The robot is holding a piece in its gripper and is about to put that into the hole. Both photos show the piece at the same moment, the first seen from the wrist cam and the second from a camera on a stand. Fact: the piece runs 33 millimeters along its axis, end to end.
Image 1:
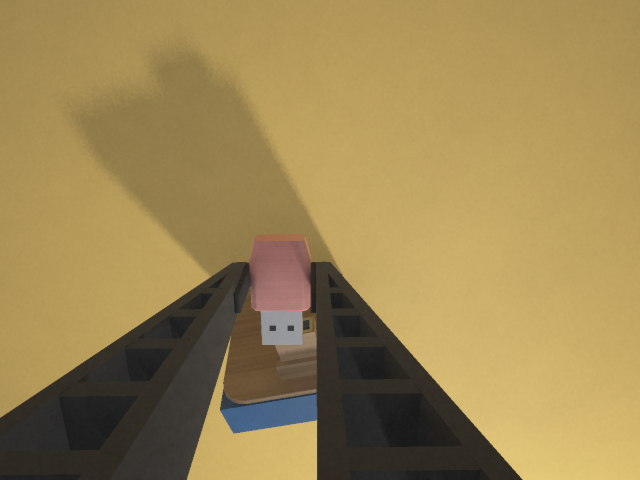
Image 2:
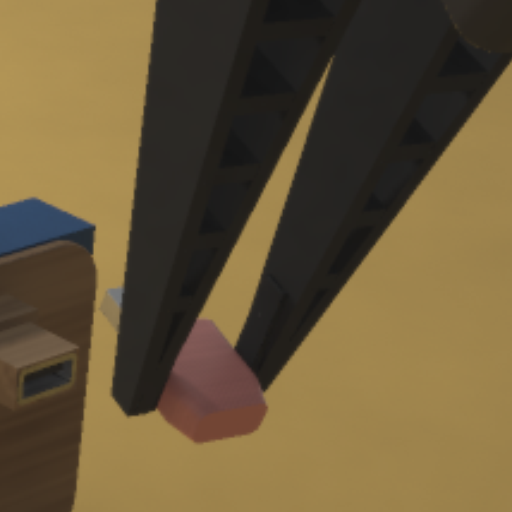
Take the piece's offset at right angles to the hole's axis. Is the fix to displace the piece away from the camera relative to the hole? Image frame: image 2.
Yes
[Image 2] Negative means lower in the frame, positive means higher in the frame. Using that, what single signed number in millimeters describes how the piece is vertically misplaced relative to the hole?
+19.5 mm
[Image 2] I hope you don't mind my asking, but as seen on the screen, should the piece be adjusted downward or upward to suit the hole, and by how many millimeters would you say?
Downward, 19.5 mm
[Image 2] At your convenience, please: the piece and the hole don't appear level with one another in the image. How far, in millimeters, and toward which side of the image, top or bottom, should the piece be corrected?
Toward the bottom, 19.5 mm
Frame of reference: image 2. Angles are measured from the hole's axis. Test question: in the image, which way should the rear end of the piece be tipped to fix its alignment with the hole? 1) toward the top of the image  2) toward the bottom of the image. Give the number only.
1
